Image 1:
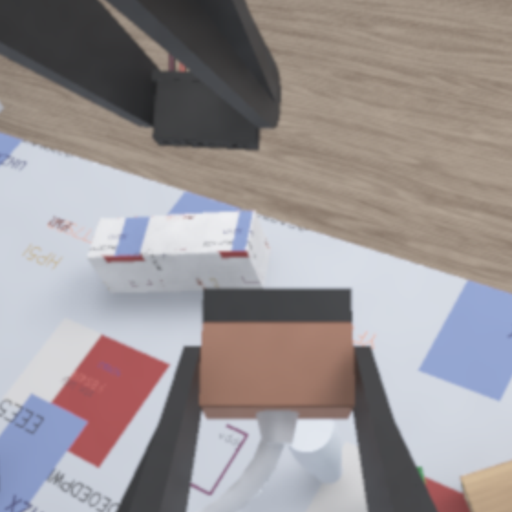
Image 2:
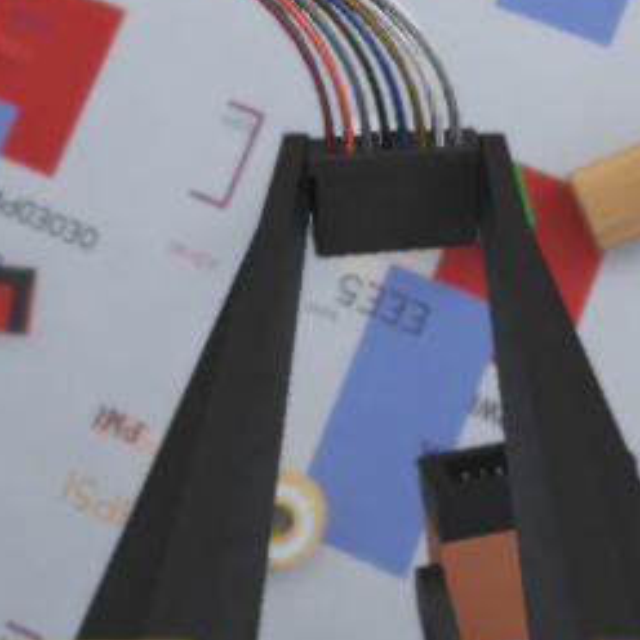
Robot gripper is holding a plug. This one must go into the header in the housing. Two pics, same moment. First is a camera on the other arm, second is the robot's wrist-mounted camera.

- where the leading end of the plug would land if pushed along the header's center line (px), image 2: (421, 477)
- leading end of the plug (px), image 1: (206, 145)
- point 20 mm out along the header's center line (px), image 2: (510, 326)
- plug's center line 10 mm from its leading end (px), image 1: (209, 100)
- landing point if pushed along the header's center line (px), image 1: (201, 298)
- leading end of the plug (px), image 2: (394, 240)
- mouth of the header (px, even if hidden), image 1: (277, 298)
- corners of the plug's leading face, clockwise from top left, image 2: (310, 234), (467, 222), (479, 246), (316, 259)
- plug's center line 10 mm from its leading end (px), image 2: (393, 176)
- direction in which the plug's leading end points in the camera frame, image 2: [0.00, 0.94, 0.34]

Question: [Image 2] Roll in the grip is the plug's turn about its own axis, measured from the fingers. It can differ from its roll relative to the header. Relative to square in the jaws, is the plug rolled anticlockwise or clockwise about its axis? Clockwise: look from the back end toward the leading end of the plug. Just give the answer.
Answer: anticlockwise

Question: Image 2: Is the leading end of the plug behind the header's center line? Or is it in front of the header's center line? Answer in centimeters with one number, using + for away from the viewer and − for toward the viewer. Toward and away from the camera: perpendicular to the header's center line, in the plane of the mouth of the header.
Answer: -0.32

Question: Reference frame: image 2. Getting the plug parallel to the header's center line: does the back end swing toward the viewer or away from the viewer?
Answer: away

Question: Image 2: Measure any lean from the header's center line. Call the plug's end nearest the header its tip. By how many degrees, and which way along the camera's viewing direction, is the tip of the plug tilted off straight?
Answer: 14° away from the camera
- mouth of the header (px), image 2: (524, 457)
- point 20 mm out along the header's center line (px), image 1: (277, 209)
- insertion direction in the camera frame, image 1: [0.00, 0.95, -0.32]
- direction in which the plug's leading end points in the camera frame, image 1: [-0.06, 1.00, -0.06]
